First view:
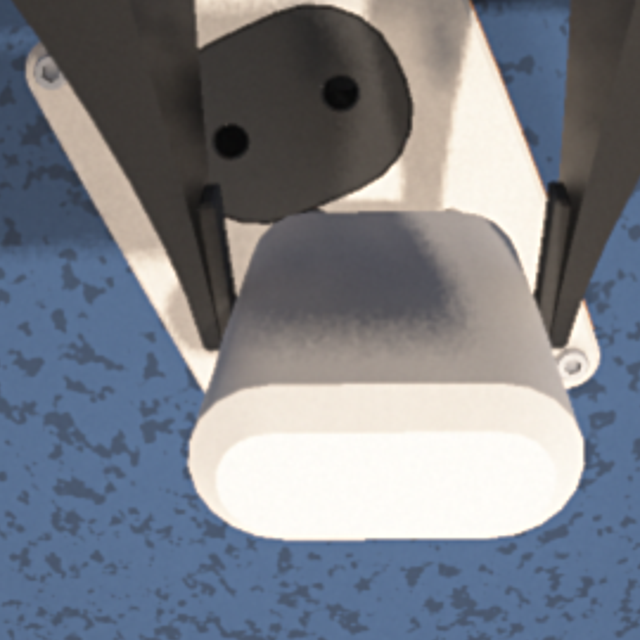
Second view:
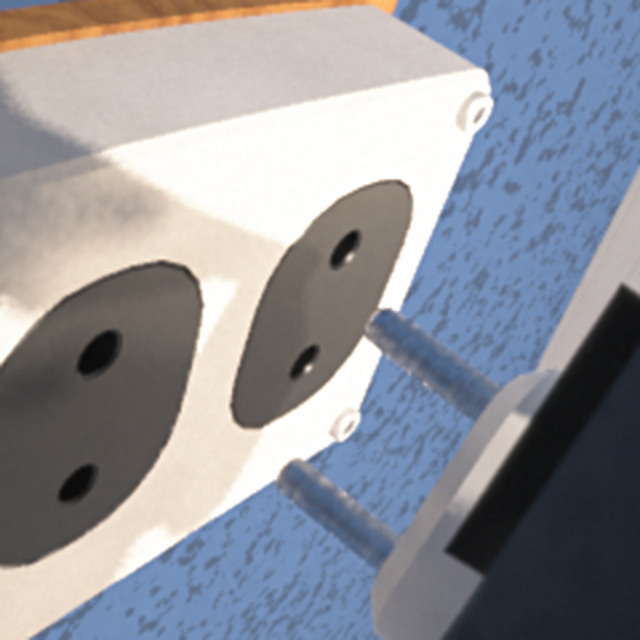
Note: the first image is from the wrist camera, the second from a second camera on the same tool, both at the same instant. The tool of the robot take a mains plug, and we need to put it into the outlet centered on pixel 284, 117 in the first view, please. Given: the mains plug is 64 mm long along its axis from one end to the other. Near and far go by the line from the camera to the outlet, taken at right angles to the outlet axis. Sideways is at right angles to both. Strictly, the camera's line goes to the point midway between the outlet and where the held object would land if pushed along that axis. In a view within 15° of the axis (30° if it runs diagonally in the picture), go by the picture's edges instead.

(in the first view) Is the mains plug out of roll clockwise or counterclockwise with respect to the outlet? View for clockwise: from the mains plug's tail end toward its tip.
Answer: Clockwise
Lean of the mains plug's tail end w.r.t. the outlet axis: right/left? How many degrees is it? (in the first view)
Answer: 0.0 degrees
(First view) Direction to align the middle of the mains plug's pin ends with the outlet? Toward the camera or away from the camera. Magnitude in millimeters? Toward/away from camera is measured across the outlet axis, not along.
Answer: Toward, 8.1 mm
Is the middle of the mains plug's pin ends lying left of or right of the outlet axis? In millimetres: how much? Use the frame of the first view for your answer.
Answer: Right, 17.3 mm
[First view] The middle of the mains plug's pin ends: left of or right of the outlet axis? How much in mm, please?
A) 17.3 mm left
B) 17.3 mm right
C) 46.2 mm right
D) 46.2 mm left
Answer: B
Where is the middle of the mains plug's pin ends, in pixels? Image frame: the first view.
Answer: x=384, y=221
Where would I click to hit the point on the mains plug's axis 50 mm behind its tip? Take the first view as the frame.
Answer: x=385, y=399
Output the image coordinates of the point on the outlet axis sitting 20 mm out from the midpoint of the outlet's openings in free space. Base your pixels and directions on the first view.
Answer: x=270, y=149
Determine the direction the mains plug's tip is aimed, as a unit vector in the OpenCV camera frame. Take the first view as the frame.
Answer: [0.00, -0.55, 0.84]
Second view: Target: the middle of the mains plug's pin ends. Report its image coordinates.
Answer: x=329, y=397
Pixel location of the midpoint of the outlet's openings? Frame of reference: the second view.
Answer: x=87, y=424
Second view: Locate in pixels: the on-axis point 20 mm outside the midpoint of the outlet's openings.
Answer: x=218, y=543
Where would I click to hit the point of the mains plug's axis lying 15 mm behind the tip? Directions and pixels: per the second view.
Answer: x=439, y=484
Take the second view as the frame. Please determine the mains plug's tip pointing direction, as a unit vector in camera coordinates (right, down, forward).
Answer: [-0.80, -0.57, 0.20]
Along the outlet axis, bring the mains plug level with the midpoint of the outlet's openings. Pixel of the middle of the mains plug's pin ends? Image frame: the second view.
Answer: x=212, y=303
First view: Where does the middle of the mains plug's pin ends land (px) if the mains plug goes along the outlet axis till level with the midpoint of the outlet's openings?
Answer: x=384, y=184
